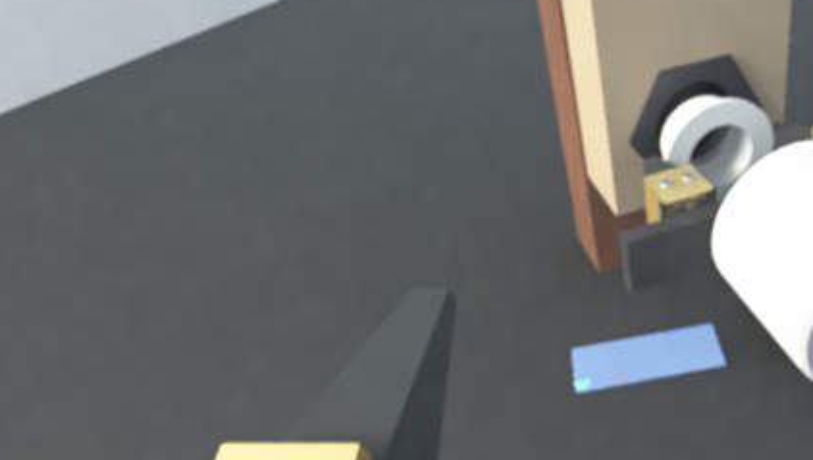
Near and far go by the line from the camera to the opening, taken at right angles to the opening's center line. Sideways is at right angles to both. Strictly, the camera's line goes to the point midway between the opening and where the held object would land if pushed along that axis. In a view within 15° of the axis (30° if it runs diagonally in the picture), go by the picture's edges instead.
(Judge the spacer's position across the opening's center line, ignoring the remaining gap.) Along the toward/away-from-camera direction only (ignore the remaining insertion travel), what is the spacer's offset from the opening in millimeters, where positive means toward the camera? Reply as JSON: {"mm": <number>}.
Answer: {"mm": 2.4}
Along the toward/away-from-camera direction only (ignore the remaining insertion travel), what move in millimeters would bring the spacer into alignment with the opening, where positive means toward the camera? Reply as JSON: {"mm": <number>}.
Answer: {"mm": -2.4}
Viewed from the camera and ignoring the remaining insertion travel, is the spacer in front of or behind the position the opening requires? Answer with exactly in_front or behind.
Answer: in_front
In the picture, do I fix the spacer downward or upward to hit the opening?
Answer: Fix it upward in the picture.
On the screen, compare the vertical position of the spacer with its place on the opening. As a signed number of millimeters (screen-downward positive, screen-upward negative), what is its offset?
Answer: +2.7 mm
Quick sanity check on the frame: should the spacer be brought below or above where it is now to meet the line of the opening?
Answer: Above
